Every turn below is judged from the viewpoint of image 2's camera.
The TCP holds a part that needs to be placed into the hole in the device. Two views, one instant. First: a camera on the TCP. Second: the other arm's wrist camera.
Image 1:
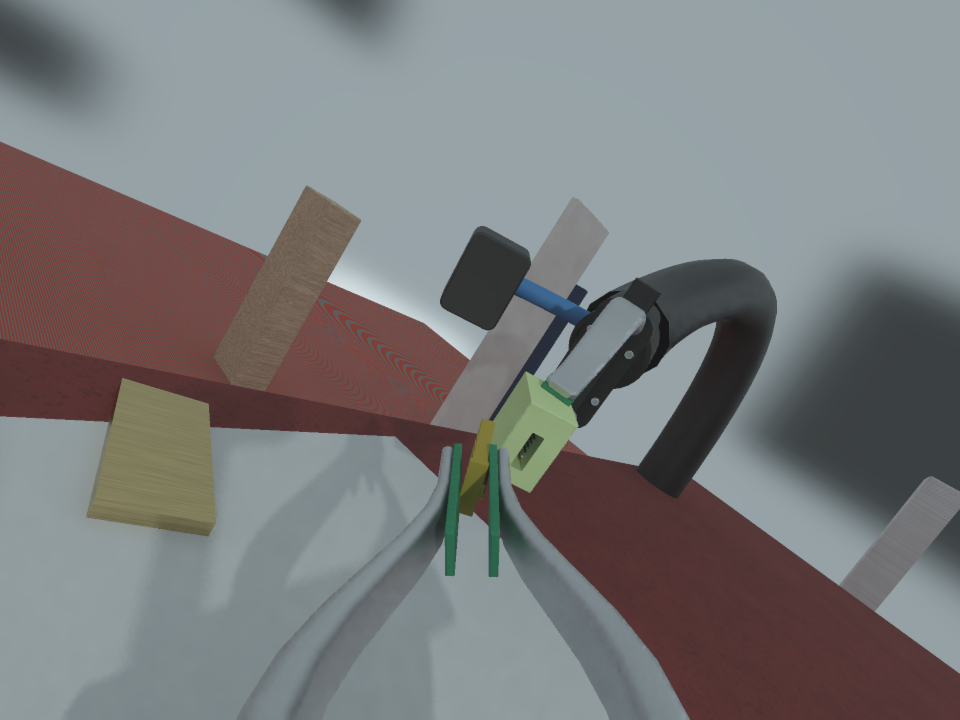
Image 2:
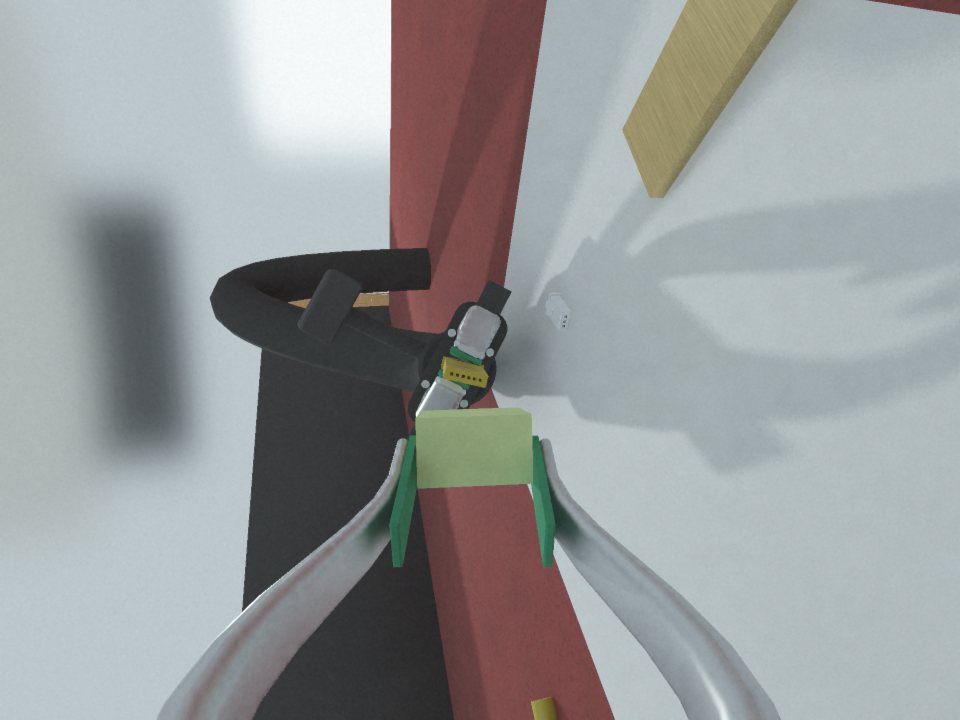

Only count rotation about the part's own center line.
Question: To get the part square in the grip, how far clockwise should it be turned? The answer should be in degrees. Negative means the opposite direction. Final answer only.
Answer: +15
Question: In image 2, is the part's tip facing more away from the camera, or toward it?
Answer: toward
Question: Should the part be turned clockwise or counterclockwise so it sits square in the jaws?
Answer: clockwise
